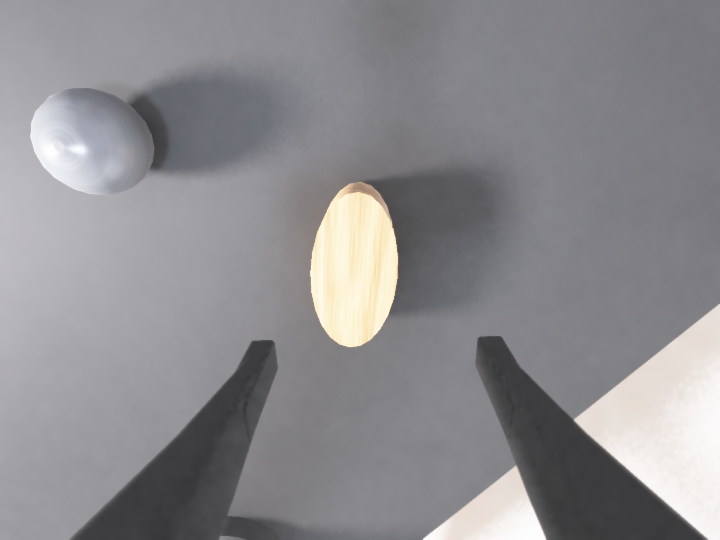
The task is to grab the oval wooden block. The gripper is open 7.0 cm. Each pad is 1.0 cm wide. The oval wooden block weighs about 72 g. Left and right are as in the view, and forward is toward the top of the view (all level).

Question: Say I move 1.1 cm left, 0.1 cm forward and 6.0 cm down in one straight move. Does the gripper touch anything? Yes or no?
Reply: No

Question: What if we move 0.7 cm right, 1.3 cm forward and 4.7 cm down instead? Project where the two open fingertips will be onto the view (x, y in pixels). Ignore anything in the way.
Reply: (312, 271) and (467, 267)

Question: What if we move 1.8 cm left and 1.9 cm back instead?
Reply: (233, 397) and (421, 395)

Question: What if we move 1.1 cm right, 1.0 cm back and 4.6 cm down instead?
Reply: (322, 319) and (471, 316)

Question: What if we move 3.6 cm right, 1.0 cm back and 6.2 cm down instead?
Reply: (375, 304) and (514, 301)
